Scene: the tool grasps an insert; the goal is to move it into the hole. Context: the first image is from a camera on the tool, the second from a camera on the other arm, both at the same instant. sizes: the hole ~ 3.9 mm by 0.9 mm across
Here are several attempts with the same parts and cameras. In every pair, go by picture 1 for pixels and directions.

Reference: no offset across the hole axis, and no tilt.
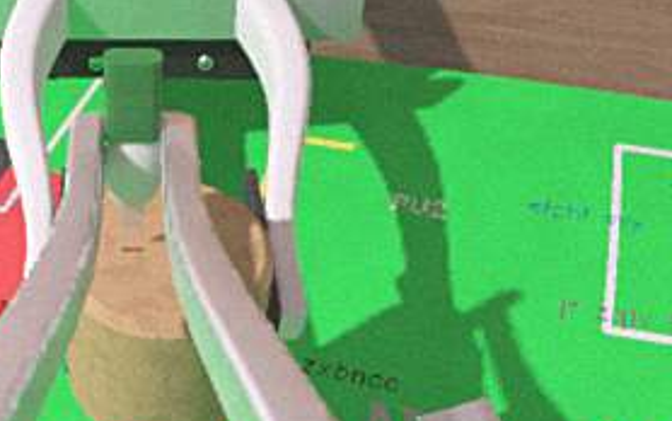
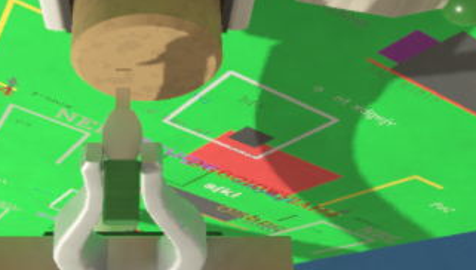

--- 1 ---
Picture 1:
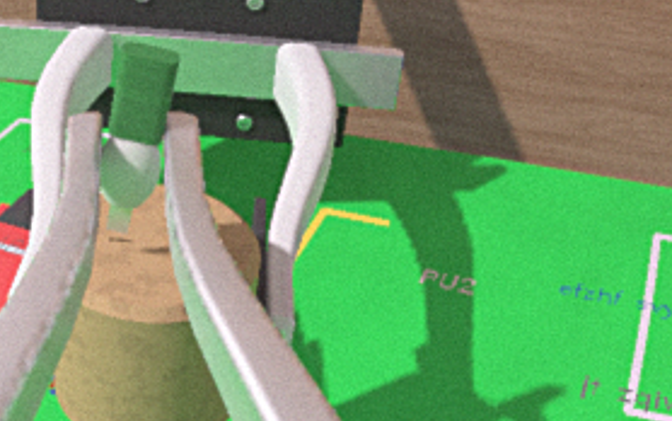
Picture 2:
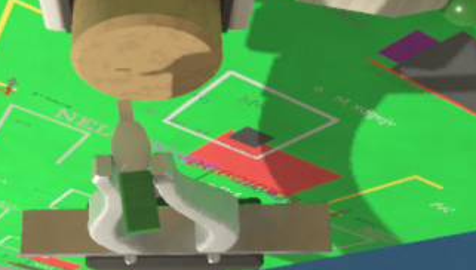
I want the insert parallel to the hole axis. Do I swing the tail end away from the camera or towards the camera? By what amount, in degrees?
Away, 4°
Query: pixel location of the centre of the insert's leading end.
(116, 230)
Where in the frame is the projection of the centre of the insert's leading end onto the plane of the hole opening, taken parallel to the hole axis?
(116, 257)
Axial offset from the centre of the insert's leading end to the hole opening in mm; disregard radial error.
6 mm
